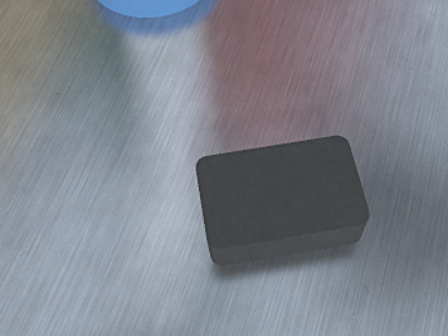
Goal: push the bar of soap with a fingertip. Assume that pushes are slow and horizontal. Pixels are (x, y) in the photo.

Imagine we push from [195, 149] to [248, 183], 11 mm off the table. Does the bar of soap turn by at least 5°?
Yes
